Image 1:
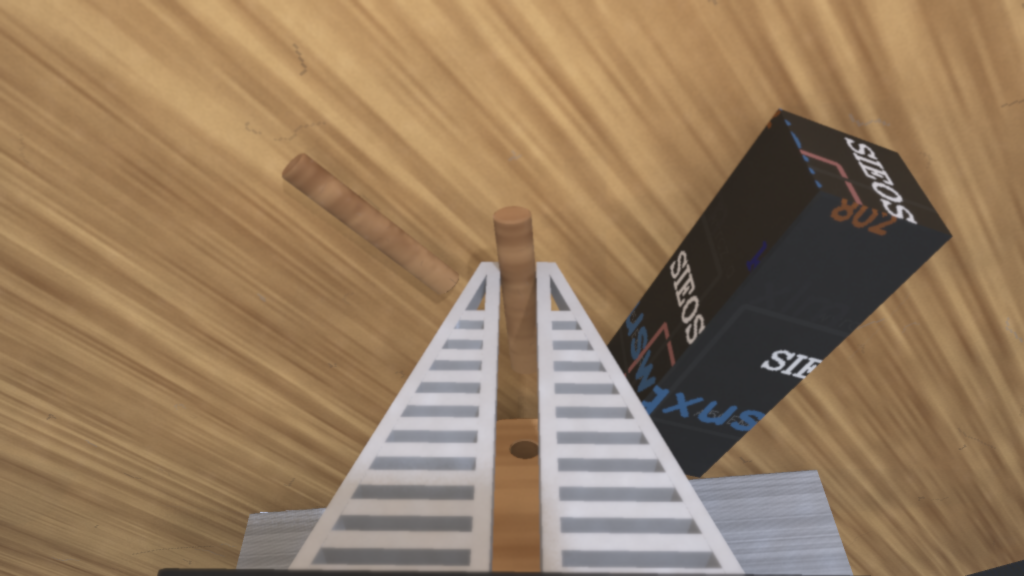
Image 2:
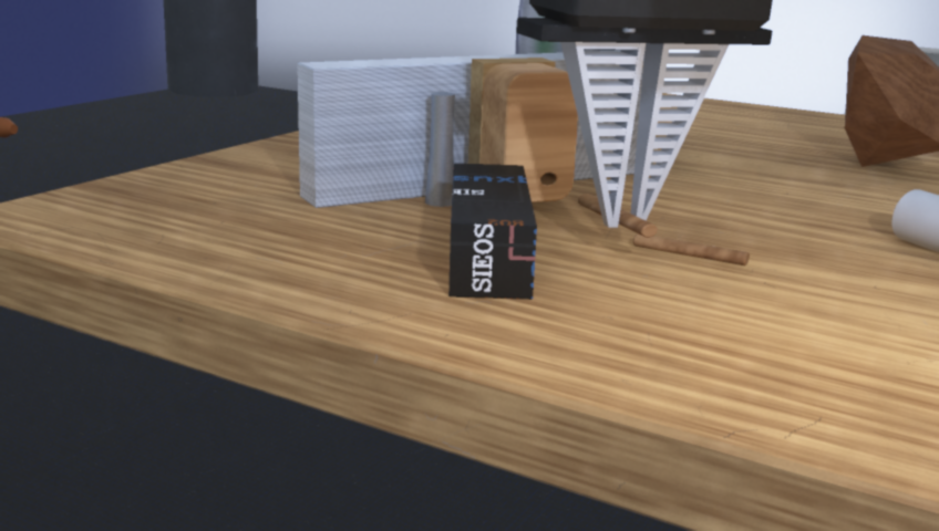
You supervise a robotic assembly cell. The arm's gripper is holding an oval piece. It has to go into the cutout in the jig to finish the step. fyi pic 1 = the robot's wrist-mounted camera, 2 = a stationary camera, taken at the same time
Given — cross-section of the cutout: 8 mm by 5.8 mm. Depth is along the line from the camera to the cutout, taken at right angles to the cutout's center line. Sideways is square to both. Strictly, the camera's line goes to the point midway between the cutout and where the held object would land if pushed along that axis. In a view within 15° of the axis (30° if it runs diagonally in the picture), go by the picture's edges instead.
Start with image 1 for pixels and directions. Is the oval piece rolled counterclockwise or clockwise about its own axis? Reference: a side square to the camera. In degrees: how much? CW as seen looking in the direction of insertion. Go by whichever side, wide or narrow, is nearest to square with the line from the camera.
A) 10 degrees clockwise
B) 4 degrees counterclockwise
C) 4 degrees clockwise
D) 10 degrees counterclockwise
C

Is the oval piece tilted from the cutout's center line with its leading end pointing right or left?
right

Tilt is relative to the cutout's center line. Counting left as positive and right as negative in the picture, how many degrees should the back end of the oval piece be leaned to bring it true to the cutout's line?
-4°
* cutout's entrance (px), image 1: [525, 448]
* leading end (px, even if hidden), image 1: [527, 366]
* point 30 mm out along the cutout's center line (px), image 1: [526, 381]
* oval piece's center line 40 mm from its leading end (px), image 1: [514, 242]
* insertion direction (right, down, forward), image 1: [0.00, 0.71, 0.70]
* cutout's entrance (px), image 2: [548, 179]
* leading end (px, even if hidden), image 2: [584, 199]
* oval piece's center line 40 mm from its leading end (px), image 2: [638, 225]
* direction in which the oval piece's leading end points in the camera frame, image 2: [-0.44, -0.31, 0.84]
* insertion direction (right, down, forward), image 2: [-0.37, -0.31, 0.88]
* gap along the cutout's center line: 35.8 mm
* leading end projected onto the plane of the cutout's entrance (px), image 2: [548, 179]
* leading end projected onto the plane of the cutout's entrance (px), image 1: [525, 448]
